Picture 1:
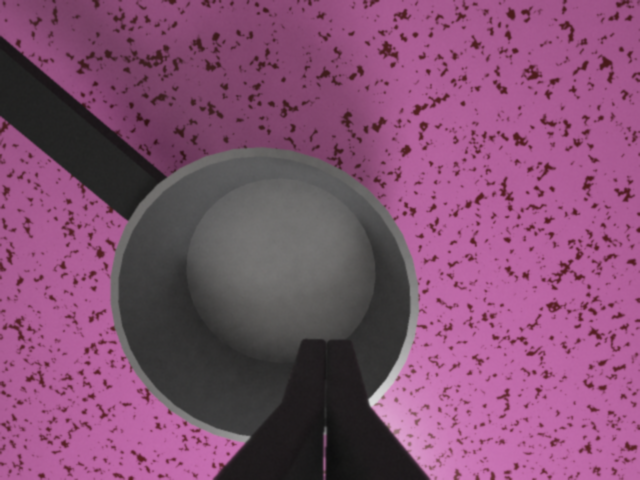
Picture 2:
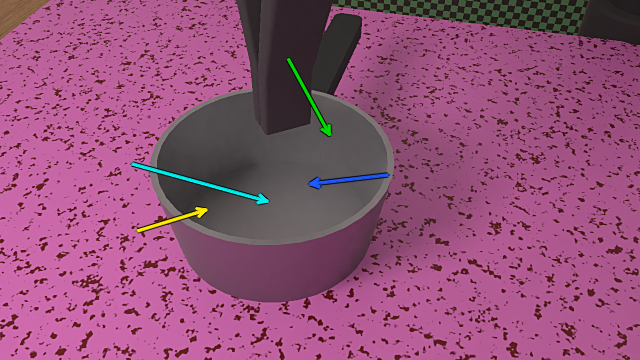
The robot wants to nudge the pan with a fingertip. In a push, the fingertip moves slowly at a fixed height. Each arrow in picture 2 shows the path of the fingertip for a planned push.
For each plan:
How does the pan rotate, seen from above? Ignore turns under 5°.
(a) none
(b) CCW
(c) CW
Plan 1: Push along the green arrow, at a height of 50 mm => c
